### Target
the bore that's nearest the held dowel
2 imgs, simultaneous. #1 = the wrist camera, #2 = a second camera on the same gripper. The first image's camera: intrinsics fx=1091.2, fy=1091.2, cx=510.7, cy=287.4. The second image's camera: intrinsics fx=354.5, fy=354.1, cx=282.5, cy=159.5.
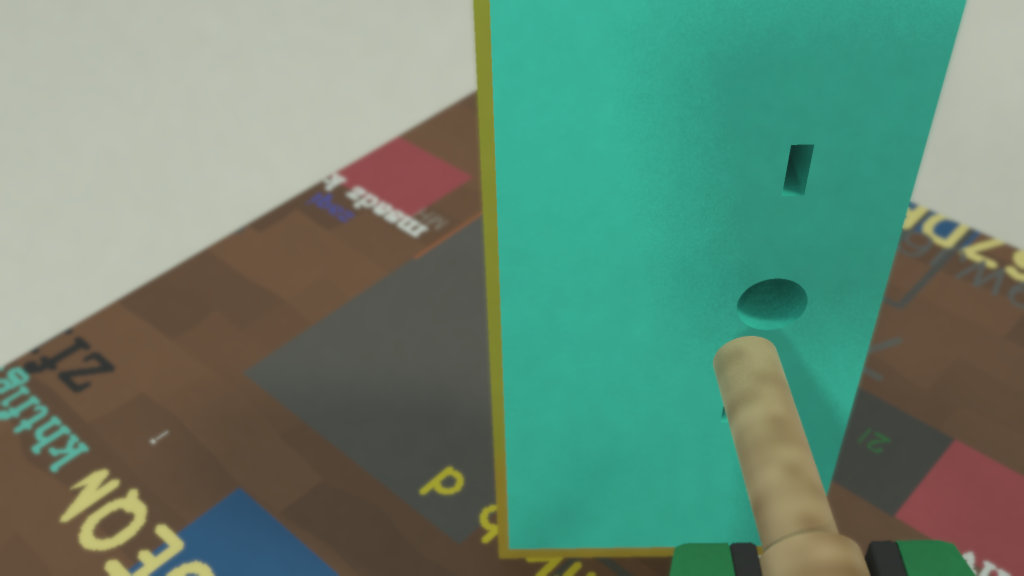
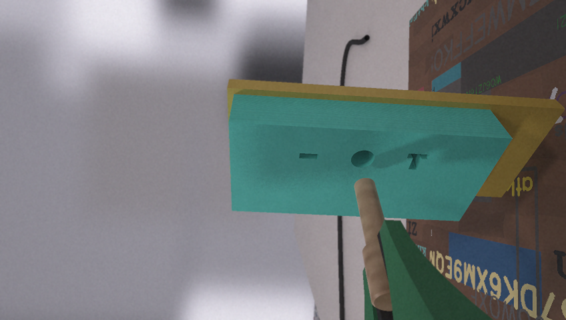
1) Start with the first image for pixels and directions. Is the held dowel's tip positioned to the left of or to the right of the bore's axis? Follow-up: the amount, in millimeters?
left, 4.1 mm

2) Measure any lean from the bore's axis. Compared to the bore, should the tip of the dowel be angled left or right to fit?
Right.

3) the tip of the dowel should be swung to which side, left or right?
right

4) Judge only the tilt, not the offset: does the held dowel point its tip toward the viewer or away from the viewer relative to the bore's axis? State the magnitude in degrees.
0°

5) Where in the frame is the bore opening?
[772, 304]

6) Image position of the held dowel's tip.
[745, 359]

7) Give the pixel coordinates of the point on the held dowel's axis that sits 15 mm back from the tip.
[779, 471]

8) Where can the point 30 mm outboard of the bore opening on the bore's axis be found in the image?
[832, 534]

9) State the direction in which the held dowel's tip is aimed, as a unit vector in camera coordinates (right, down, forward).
[-0.05, -0.65, 0.76]

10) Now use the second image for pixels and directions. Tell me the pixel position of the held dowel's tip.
[364, 185]

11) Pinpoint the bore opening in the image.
[362, 159]

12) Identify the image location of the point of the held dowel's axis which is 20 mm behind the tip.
[376, 234]

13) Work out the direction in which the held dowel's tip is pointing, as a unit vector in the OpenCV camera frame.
[0.02, -0.63, 0.78]

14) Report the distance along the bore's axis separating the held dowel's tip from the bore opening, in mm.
8.1 mm

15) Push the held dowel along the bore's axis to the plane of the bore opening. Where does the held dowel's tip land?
[360, 168]

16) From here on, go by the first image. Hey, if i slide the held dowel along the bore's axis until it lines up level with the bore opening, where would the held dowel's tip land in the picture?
[733, 306]
